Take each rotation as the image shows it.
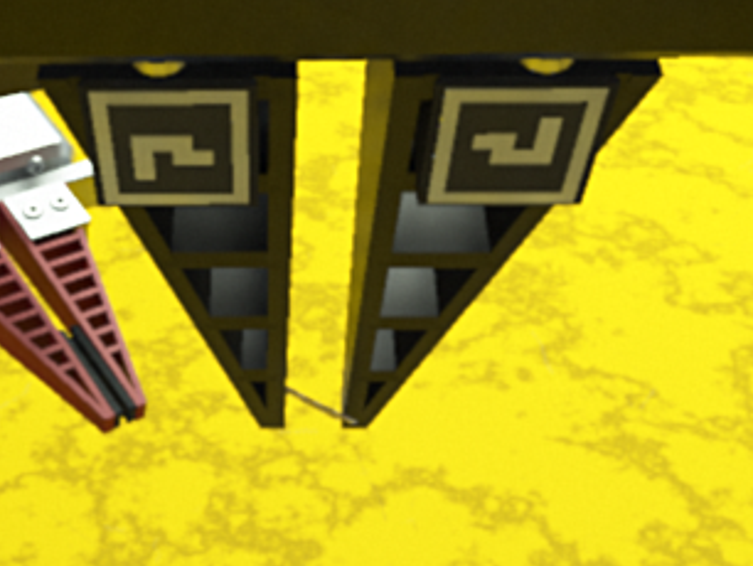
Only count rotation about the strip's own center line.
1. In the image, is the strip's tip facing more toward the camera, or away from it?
away
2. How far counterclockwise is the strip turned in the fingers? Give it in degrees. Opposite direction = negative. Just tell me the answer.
-27
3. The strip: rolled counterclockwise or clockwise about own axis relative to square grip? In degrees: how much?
27° clockwise
